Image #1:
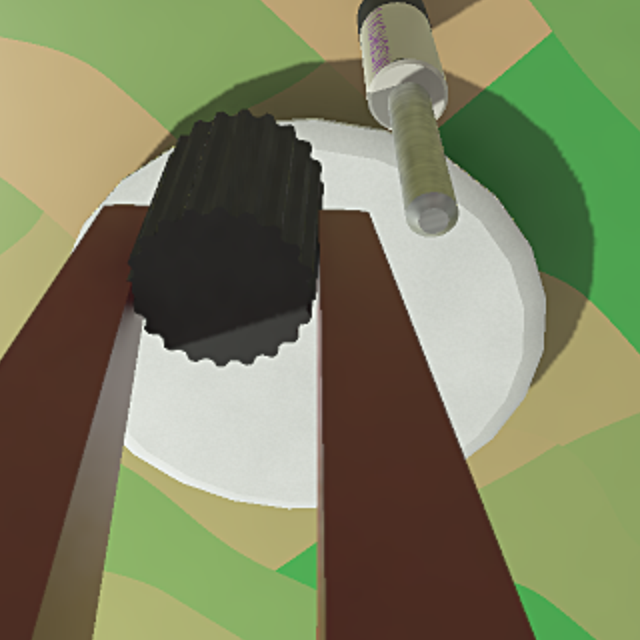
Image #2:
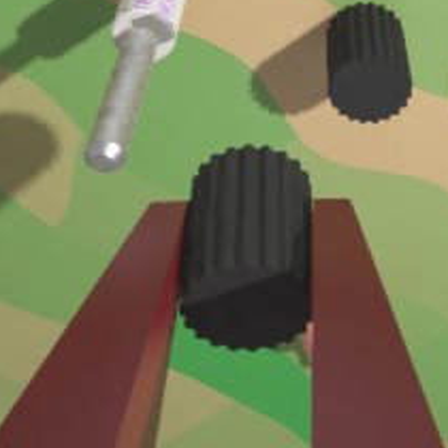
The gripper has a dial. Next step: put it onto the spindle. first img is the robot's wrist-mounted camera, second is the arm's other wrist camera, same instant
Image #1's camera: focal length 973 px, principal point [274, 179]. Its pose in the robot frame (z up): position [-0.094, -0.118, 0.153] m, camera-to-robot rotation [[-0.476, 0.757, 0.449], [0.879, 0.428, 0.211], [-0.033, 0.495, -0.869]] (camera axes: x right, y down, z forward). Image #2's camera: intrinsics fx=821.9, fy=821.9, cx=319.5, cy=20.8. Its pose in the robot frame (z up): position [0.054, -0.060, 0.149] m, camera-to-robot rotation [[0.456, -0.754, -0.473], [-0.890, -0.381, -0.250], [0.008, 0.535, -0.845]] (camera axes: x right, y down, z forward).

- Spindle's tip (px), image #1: [433, 221]
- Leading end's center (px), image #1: [244, 182]
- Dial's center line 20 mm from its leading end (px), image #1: [224, 269]
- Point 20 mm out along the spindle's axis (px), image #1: [453, 317]
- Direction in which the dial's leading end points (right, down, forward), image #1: [0.08, -0.47, 0.88]
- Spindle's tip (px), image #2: [102, 163]
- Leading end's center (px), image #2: [251, 188]
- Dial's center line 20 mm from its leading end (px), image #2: [249, 287]
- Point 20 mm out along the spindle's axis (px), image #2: [72, 258]
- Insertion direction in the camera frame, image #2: [-0.01, -0.54, 0.84]
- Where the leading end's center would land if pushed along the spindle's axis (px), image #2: [251, 185]
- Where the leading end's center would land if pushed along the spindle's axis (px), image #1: [244, 179]
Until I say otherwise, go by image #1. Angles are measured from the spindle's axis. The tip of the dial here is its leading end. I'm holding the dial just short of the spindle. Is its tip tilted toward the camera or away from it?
Away from the camera.
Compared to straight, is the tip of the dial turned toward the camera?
No
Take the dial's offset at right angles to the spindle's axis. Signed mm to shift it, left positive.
-23.6 mm
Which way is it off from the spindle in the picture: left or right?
Left
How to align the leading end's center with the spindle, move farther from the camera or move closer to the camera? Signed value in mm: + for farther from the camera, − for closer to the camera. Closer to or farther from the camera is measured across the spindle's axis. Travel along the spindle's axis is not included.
7.5
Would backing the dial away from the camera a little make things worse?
No
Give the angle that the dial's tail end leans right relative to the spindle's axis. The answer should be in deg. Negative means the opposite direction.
-3
